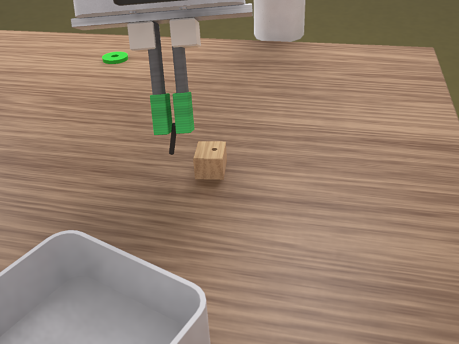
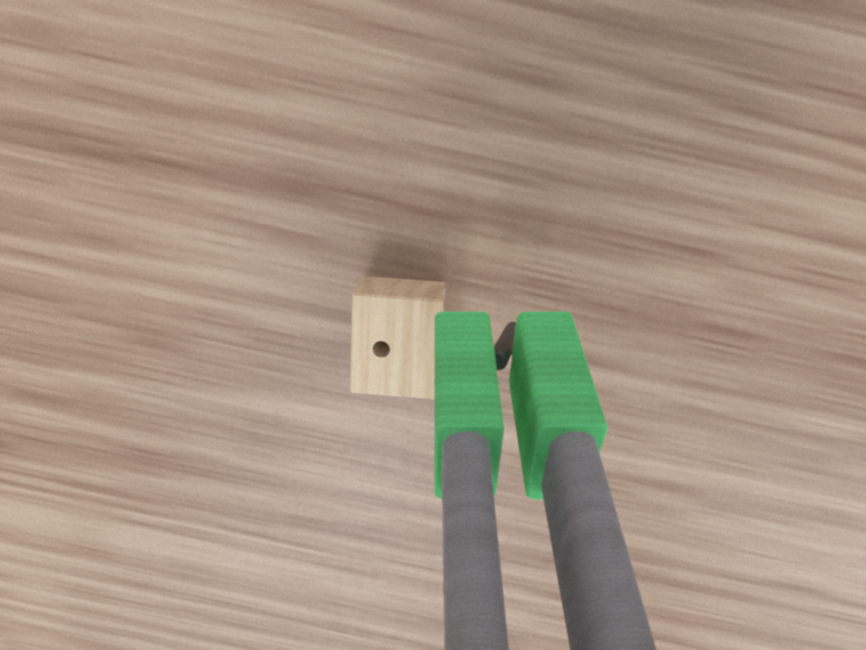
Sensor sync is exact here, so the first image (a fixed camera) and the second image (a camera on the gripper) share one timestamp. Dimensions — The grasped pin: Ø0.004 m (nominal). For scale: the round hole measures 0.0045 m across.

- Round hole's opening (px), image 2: (381, 349)
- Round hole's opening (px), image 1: (214, 149)
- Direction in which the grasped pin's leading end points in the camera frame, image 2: [0.26, -0.21, 0.94]
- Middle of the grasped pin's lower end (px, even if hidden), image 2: (513, 329)
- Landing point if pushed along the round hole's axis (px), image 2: (513, 328)
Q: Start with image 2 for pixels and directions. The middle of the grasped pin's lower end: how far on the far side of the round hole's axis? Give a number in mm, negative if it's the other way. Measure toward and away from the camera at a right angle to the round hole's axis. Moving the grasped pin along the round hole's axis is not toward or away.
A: -8.1
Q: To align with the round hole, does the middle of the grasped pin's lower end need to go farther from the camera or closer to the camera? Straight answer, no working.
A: Farther
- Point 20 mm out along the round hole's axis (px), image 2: (368, 382)
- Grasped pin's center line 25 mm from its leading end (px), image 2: (498, 357)
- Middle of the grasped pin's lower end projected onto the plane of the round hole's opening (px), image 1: (171, 154)
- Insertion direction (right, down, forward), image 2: [0.05, -0.30, 0.95]
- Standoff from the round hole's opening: 0.5 mm
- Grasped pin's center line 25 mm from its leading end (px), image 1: (174, 126)
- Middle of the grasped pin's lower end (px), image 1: (171, 153)
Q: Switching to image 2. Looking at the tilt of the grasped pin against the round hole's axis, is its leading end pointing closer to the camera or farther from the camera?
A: Farther
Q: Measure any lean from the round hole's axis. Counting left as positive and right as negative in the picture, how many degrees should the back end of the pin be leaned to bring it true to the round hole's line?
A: -12°
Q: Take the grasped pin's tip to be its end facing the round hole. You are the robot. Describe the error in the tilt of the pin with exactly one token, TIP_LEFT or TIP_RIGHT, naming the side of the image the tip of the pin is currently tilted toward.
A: TIP_RIGHT
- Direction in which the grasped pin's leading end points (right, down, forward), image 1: [-0.17, 0.77, 0.61]
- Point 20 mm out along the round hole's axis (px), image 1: (212, 126)
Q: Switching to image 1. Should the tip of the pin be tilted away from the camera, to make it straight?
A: No
